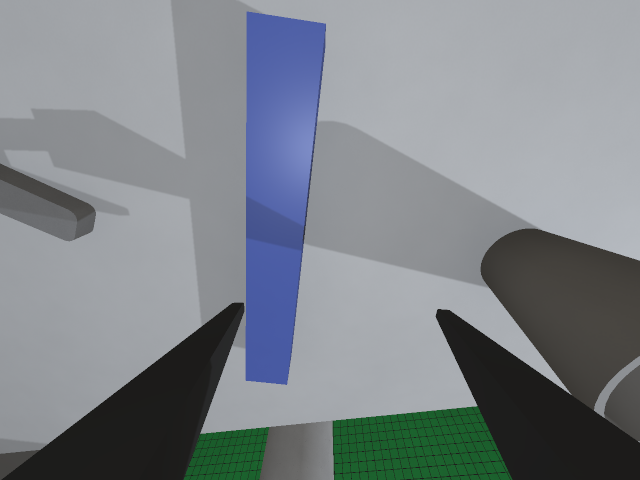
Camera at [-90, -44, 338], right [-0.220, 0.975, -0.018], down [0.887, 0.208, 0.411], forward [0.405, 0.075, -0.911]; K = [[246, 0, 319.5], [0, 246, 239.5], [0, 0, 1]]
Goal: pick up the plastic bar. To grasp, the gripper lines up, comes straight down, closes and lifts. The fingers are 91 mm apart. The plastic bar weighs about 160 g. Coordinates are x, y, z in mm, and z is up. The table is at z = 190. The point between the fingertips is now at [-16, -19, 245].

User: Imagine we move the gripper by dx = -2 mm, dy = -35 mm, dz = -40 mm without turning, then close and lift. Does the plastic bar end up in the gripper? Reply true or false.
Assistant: true

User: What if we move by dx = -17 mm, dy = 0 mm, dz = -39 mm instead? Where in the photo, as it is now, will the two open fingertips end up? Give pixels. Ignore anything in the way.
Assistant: [266, 241] and [421, 245]

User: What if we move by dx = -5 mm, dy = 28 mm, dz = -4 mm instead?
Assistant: [305, 302] and [491, 308]

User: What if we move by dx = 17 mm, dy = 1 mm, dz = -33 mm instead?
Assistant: [259, 293] and [405, 298]
